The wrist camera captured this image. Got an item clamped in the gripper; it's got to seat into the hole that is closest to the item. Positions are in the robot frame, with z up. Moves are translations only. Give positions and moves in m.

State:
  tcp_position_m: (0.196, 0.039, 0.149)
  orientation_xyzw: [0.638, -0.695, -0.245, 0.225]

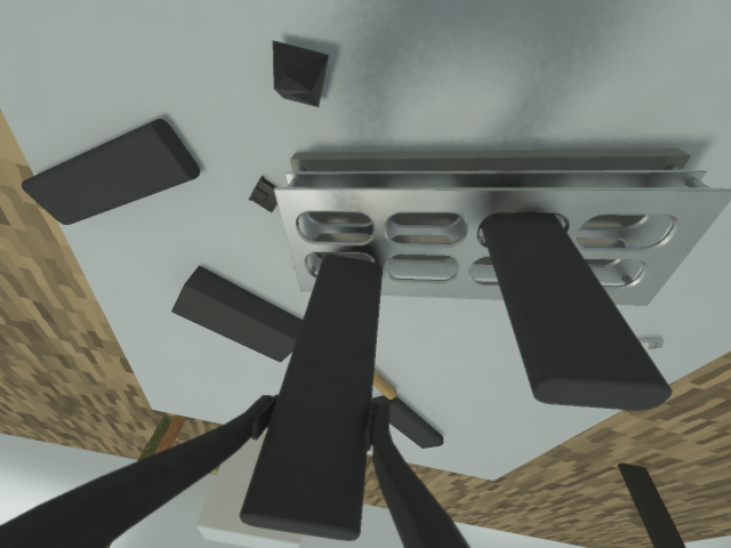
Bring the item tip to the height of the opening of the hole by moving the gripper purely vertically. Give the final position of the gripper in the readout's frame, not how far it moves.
(0.196, 0.039, 0.149)
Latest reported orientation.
[0.638, -0.695, -0.245, 0.225]
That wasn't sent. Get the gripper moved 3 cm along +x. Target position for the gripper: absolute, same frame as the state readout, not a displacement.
(0.226, 0.039, 0.149)
